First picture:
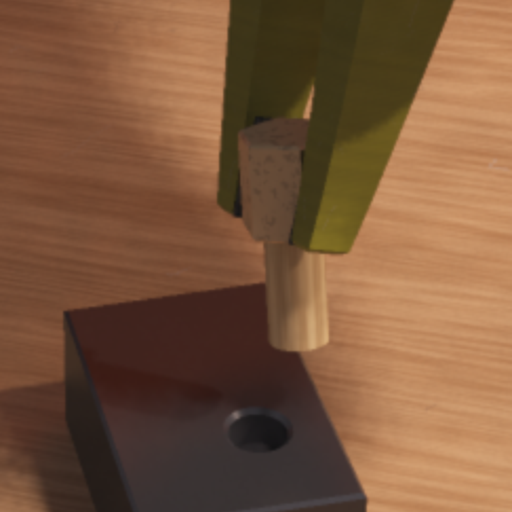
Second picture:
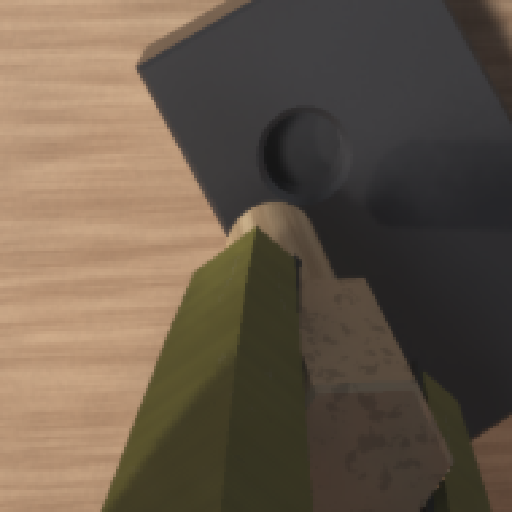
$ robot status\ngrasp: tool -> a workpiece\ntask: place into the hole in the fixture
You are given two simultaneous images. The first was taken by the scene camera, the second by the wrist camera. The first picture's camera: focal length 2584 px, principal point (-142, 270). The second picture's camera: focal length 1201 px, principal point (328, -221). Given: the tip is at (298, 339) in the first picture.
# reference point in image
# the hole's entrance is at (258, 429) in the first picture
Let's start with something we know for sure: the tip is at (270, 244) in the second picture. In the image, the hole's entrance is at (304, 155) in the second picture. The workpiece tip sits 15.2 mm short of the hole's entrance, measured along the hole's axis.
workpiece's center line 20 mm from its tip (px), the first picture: (293, 225)
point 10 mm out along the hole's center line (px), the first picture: (259, 383)
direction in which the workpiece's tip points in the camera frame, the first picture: [0.11, 0.93, 0.35]
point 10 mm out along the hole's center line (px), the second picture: (311, 172)
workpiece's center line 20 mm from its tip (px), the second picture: (311, 354)
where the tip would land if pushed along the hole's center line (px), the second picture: (264, 211)
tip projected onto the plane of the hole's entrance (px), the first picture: (295, 410)
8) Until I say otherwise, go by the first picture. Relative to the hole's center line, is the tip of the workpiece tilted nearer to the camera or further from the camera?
nearer
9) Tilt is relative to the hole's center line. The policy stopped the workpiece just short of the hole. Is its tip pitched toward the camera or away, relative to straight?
Its tip is pitched toward the camera.
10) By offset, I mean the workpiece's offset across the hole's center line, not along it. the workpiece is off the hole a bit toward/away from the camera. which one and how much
away, 5.4 mm
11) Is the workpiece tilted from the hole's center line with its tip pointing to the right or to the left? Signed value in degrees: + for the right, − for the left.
5
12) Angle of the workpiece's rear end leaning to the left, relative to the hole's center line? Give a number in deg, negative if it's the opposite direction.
5
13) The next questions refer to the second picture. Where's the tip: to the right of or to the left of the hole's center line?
left
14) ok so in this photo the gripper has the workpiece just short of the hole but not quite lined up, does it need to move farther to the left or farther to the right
farther to the right
